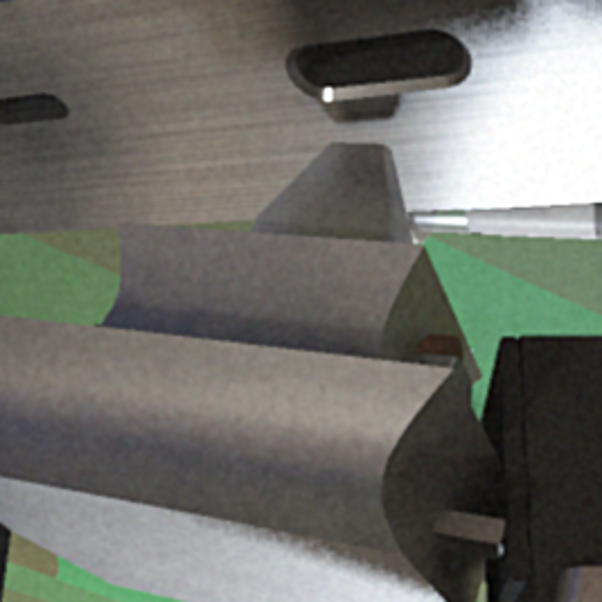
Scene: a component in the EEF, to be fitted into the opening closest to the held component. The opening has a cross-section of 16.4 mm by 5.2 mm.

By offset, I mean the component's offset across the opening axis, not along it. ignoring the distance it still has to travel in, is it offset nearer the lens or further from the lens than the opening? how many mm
further from the lens, 8.8 mm
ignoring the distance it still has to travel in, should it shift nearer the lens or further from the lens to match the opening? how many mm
nearer the lens, 8.8 mm
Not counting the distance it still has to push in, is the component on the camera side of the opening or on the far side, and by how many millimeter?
On the far side, 8.8 mm.
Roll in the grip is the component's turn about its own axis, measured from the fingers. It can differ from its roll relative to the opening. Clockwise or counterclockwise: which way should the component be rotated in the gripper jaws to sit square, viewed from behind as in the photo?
Clockwise
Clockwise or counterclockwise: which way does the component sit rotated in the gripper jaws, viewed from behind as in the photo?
Counterclockwise
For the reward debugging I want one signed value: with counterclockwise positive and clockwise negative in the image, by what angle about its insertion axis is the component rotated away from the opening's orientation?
-4.8°
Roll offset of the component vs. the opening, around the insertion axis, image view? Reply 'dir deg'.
cw 4.8
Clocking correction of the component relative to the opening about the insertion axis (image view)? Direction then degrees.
CCW 4.8 deg
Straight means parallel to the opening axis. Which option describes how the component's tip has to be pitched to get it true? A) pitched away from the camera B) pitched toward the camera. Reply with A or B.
A
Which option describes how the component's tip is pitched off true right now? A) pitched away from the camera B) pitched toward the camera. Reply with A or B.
B
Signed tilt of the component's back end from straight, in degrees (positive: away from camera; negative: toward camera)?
+6.1°
